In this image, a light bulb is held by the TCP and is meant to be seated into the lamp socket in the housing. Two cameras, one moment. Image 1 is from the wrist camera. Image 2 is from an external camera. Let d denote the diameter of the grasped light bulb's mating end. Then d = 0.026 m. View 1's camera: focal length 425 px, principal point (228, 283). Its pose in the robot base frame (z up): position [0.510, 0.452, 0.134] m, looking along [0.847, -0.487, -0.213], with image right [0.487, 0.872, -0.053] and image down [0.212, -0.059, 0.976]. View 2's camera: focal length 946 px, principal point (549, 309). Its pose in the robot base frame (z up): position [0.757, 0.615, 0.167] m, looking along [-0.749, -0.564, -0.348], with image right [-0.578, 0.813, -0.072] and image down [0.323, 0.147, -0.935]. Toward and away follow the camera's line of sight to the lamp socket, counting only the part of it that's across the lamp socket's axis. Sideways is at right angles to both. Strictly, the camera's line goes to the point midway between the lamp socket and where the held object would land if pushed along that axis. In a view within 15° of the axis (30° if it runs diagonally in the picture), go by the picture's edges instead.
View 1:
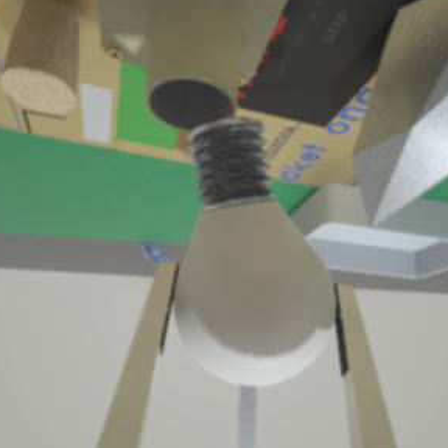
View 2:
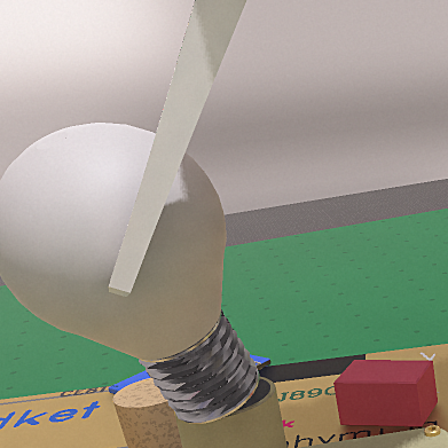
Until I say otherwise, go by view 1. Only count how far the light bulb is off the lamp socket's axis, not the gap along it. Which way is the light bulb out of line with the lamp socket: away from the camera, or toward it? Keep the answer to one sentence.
It is out of line away from the camera.

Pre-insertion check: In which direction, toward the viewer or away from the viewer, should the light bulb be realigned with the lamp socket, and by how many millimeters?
Toward the viewer, 0.9 mm

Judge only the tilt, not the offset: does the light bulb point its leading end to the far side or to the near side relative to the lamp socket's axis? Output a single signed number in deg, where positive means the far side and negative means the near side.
-16

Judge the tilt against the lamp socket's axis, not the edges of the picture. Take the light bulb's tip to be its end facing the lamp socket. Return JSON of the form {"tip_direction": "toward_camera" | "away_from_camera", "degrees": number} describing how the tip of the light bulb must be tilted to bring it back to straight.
{"tip_direction": "away_from_camera", "degrees": 16}

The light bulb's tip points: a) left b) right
a

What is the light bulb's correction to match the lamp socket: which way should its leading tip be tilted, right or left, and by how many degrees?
Right, 14 degrees

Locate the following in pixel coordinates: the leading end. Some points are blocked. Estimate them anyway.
(225, 128)

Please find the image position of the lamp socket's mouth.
(190, 107)

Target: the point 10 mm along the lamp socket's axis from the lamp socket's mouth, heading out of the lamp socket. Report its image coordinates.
(188, 135)

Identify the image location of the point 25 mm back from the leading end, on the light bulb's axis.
(237, 205)

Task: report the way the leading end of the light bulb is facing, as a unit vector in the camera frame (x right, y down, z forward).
[-0.16, -0.98, -0.09]

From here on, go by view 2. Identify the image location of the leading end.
(219, 393)

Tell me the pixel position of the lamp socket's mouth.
(225, 395)

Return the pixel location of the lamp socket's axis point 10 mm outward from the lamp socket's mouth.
(218, 365)

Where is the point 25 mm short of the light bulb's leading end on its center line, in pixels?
(177, 329)

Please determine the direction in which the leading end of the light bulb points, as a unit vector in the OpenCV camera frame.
[0.24, 0.75, 0.62]

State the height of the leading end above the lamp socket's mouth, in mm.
5.9

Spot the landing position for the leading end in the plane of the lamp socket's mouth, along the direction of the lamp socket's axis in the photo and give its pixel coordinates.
(223, 411)

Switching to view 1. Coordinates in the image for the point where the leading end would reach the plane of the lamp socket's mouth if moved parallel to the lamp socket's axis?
(226, 112)

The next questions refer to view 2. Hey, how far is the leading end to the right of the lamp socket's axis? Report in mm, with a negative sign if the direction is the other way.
-1.4
